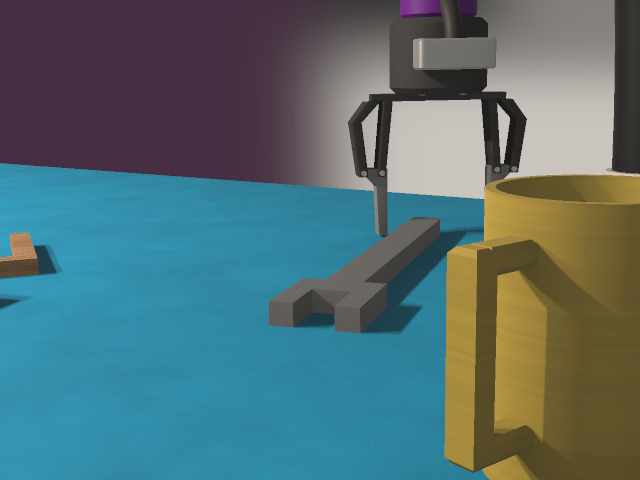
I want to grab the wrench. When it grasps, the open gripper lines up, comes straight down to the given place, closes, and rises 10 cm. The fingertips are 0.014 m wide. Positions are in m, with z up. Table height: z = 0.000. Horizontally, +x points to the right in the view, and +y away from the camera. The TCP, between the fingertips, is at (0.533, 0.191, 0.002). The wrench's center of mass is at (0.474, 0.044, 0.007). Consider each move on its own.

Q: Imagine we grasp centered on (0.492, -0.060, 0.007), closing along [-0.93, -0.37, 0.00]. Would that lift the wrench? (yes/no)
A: no

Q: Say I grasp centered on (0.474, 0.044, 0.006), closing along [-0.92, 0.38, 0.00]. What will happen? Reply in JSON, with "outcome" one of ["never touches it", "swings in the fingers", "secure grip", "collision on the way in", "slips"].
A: {"outcome": "secure grip"}

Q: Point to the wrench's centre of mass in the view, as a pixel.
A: (377, 265)

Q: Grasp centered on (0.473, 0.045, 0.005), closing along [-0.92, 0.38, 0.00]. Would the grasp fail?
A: No.
